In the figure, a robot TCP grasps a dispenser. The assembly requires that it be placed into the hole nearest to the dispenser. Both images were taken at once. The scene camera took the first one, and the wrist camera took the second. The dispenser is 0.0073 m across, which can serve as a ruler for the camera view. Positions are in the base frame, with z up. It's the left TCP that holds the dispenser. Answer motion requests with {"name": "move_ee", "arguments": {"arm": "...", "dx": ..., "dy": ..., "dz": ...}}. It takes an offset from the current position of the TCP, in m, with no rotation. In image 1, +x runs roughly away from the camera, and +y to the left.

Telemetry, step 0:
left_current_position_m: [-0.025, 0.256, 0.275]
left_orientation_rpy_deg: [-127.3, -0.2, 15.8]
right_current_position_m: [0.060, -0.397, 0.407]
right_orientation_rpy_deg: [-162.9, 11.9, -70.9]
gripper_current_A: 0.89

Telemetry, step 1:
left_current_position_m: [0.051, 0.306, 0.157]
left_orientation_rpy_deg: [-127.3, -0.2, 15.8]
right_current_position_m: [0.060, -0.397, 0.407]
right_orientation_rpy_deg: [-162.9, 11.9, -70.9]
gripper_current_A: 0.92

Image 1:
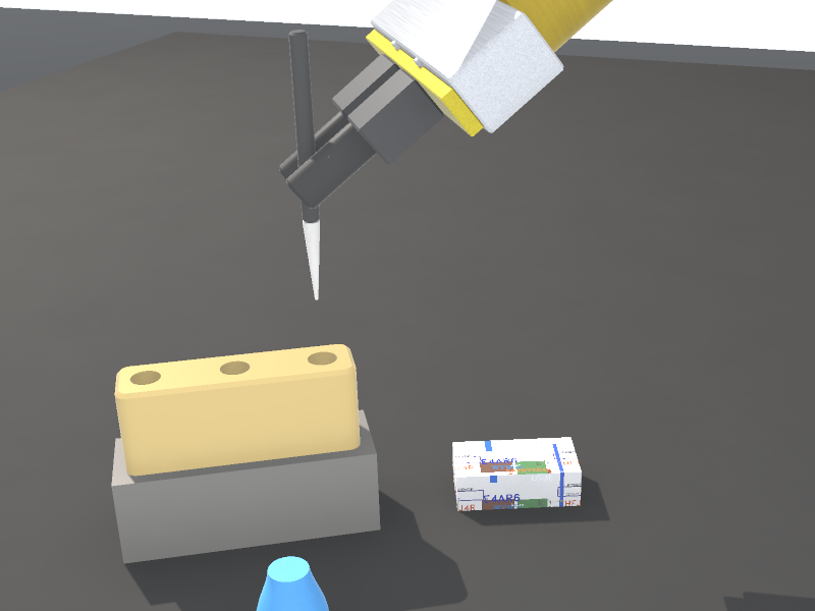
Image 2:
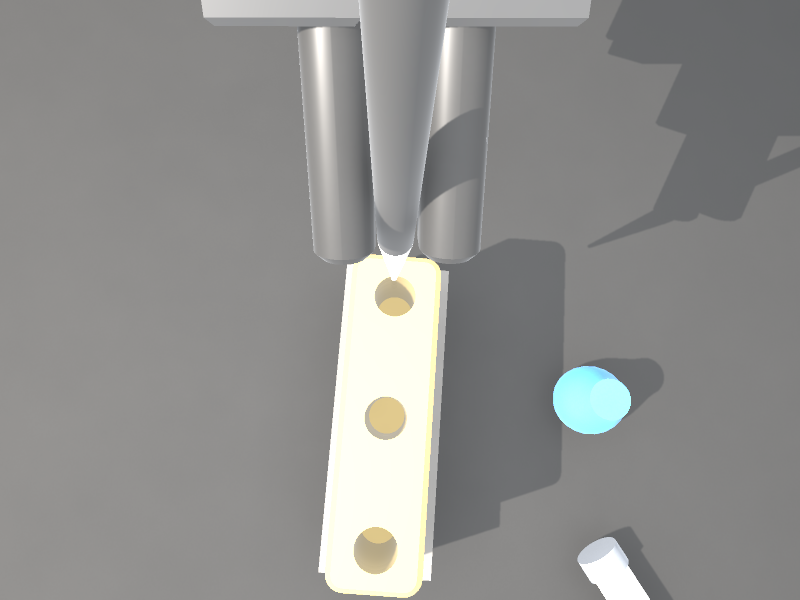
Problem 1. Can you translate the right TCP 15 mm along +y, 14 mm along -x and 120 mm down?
{"name": "move_ee", "arguments": {"arm": "right", "dx": -0.014, "dy": 0.015, "dz": -0.120}}
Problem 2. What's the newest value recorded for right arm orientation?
[-162.9, 11.9, -70.9]
